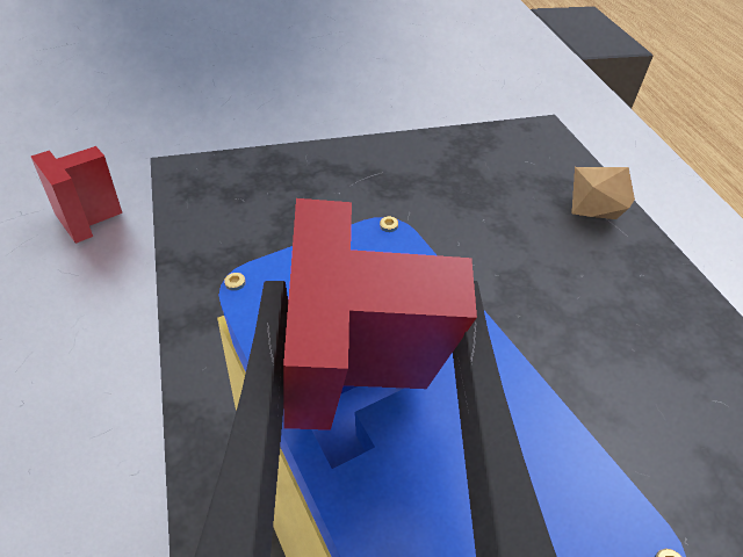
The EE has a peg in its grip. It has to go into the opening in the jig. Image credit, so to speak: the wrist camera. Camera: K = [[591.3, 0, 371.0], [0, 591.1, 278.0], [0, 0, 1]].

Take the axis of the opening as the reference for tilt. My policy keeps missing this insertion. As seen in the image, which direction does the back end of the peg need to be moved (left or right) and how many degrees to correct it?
Left, 7 degrees
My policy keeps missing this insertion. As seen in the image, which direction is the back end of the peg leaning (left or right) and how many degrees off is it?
Right, 7 degrees
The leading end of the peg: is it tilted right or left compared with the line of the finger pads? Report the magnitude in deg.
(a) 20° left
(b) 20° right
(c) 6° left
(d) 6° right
c
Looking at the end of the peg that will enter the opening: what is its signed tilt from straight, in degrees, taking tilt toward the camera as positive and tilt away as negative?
-15°
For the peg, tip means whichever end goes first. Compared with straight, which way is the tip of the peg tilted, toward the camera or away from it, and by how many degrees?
Away from the camera, 15°
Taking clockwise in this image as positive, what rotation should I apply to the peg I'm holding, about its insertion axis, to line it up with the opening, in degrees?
-27°
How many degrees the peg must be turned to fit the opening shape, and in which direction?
27° counterclockwise
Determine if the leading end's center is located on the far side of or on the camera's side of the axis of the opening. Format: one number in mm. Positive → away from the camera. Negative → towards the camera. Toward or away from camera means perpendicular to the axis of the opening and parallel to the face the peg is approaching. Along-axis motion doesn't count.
-0.1
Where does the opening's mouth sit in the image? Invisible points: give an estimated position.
(363, 382)
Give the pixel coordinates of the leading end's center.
(358, 361)
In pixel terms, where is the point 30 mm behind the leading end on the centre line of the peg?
(378, 299)
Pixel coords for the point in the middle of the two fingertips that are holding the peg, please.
(370, 299)
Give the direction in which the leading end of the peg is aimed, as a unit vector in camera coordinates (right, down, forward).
[-0.13, 0.46, 0.88]
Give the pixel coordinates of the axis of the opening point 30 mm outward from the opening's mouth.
(360, 292)
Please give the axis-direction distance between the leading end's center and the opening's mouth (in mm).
8.0 mm
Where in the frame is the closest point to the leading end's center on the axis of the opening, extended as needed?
(362, 361)
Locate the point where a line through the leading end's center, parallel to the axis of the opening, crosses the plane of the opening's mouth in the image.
(359, 382)
